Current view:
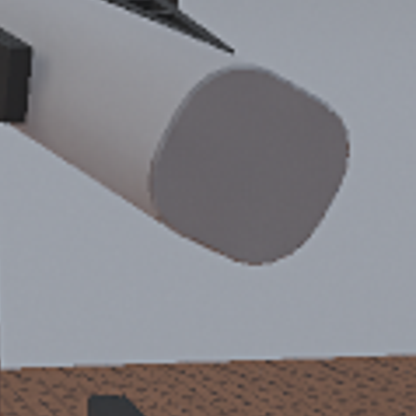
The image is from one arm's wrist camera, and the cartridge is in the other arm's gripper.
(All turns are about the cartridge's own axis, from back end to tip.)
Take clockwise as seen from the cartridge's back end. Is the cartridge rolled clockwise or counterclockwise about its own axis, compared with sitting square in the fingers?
Counterclockwise
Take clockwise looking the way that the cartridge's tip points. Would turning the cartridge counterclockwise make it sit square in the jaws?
No
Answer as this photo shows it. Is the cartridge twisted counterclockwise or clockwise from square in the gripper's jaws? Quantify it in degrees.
Clockwise, 24°
